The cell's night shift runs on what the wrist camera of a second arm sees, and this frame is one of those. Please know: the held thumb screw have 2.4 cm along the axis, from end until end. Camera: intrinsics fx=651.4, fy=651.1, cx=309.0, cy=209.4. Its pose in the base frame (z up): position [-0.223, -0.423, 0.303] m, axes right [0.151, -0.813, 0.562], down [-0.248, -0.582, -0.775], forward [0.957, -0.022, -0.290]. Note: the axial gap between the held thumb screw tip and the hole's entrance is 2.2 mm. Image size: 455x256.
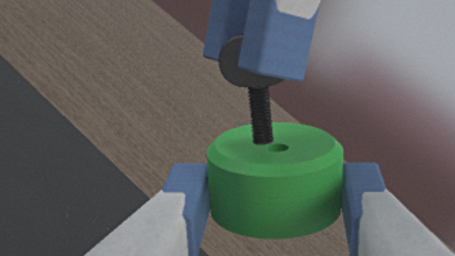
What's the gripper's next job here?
Swing the held thumb screw's tail end 4° right and 4° to the near side, pivoting on its tip. Move the held thumb screw 3 mm right and 2 mm to the far side. Then slide it straight in.

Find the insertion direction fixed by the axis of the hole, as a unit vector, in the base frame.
[0.20, -0.52, -0.83]

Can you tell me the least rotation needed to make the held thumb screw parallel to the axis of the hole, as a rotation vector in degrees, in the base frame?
[4, -2, 2]

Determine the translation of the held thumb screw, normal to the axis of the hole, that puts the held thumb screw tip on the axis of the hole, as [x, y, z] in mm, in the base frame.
[2.6, -2.0, 1.9]

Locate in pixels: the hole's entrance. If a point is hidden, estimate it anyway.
(277, 147)

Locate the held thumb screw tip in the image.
(263, 142)

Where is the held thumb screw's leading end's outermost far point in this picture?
(263, 138)

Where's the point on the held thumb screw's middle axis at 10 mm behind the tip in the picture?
(259, 98)

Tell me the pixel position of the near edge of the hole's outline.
(277, 151)

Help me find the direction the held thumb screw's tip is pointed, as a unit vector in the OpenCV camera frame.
[0.06, 0.92, 0.39]

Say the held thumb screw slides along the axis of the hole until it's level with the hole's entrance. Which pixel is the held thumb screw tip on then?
(263, 151)

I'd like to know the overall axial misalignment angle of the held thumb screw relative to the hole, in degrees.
5
